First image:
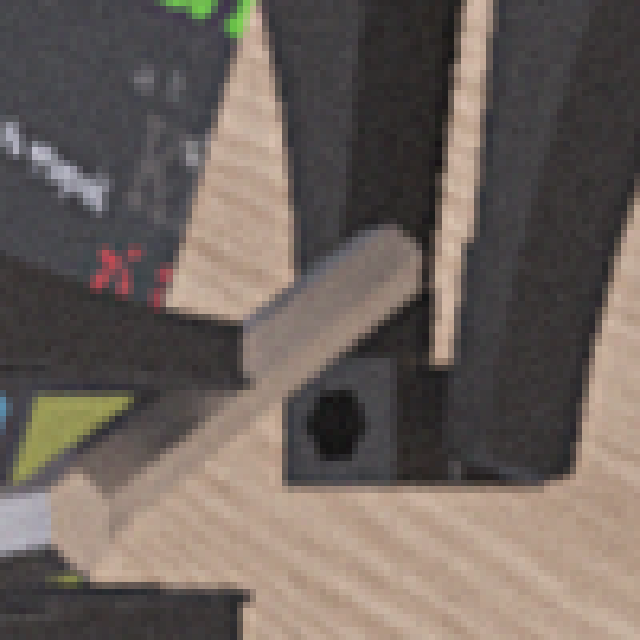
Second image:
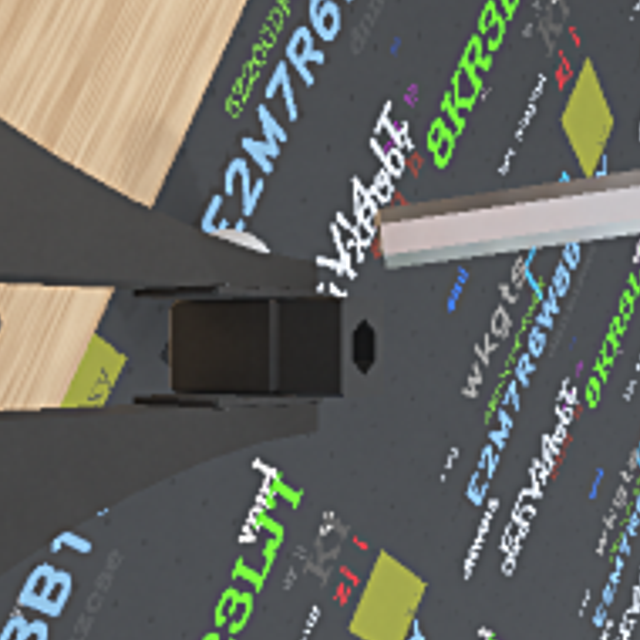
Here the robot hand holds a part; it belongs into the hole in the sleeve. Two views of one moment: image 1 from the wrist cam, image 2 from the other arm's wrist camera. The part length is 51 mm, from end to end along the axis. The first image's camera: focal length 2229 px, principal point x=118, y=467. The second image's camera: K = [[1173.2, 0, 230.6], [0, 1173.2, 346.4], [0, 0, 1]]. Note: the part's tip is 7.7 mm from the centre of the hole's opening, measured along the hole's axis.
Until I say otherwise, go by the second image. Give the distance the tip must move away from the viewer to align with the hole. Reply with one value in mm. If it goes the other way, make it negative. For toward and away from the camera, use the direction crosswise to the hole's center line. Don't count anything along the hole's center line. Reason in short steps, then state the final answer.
The second image: tip at x=379, y=239, hole at x=364, y=346
The first image: tip at x=390, y=260, hole at x=335, y=424
Let g be the gap along the axis, d the offset away from the second image's camera, and s the offset downward in the second image
s ≈ -11.3 mm
In the second image it looks 1.5 mm out along the axis: 0.89 g + 0.46 d + 0.02 s = 1.5
In the first image it looks -12.2 mm across the axis (down is positive): 1.0 d + 0.1 s = -12.2
Solving: g = 7.7 mm, d = -11.1 mm
Final answer: 11.1

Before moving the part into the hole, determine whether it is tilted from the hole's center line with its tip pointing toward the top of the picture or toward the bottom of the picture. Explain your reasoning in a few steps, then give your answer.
Tip at x=379, y=239
20 mm back along its center line: x=585, y=209
If it were straight, that would be at x=578, y=228
The difference has a component of 23.6 px toward the top of the picture
At about 10.74 px/mm, that's 23.6 / 10.74 = 2.2 mm
Its rear end leans asin(2.2 / 20) = 6° that way, so its tip points toward the bottom of the picture
Final answer: Down

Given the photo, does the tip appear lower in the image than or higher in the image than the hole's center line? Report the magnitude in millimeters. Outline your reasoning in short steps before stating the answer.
Tip at x=379, y=239, hole at x=364, y=346
Gap along the axis ≈ 7.7 mm
Pushed straight in, it lands at x=311, y=243
Its miss has a component of 104.9 px toward the top of the picture
Scale that way ≈ 9.32 px/mm
Offset = 104.9 / 9.32 = 11.3 mm
Final answer: 11.3 mm higher

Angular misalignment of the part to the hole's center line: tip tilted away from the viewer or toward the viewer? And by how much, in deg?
24° toward
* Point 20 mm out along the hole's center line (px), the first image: x=171, y=418
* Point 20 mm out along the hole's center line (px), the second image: x=539, y=346
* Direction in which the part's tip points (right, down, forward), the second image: [-0.98, 0.13, 0.17]
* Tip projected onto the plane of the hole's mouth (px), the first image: x=449, y=268
